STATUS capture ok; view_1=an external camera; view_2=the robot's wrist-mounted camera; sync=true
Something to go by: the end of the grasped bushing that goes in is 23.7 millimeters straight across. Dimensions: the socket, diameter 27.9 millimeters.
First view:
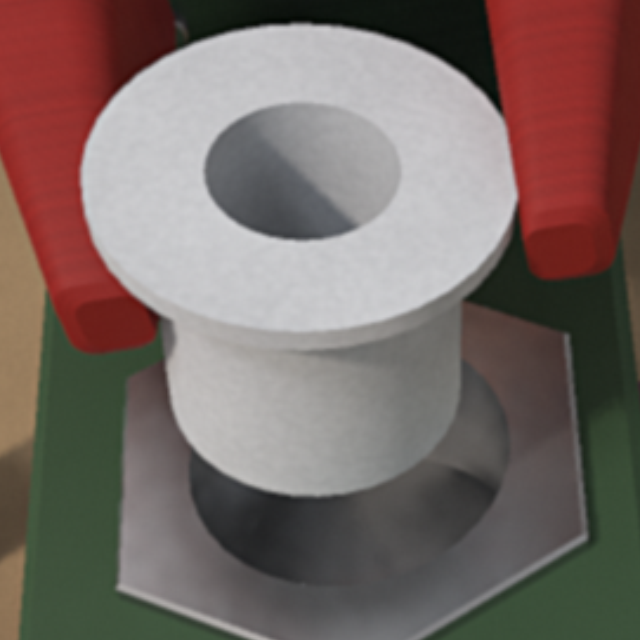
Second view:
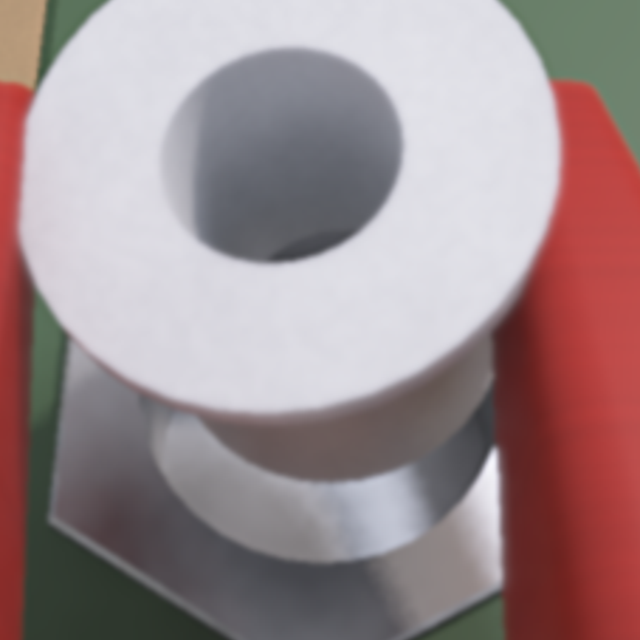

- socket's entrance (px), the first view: (349, 453)
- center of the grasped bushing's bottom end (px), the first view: (316, 382)
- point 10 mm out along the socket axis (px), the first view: (330, 381)
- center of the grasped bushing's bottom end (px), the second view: (335, 322)
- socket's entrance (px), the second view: (321, 381)
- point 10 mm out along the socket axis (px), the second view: (320, 329)
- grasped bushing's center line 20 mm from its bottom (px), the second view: (292, 189)
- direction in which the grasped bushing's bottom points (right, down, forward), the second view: [0.17, 0.47, 0.87]
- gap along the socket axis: 10 mm
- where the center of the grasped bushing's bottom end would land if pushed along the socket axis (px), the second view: (335, 377)
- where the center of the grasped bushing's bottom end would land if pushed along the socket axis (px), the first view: (337, 458)
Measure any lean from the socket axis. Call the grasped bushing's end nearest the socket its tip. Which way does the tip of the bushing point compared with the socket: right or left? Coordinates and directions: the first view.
Left
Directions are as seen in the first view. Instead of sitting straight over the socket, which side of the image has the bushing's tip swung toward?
Left
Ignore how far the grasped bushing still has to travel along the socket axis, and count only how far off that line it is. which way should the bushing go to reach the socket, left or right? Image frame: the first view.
right
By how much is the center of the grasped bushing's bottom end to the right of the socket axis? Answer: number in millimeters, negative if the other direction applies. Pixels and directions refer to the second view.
+1
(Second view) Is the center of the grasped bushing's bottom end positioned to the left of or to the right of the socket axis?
right
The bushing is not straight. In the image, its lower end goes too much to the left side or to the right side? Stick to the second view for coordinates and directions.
right
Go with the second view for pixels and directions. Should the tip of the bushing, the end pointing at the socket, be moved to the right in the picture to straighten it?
No
